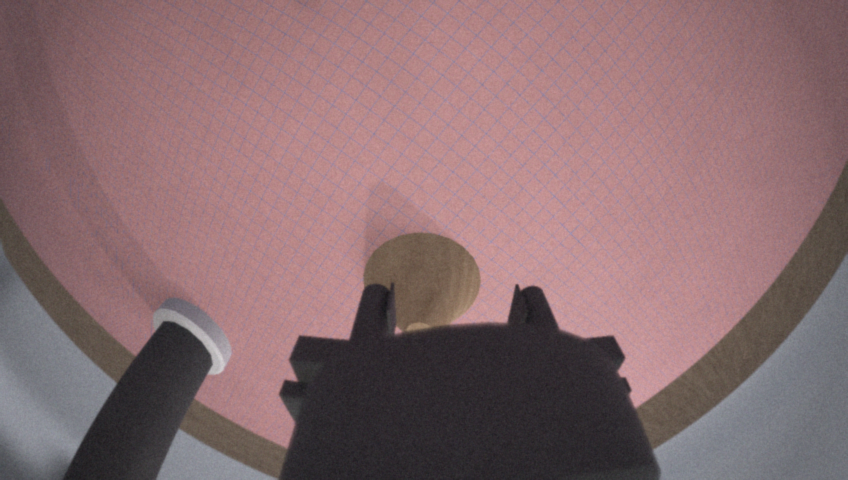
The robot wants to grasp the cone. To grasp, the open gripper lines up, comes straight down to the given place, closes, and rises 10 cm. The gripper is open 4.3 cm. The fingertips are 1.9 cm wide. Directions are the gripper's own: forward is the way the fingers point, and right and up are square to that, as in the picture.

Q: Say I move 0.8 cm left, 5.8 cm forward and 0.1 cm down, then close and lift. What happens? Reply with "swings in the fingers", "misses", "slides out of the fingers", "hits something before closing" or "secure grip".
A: misses
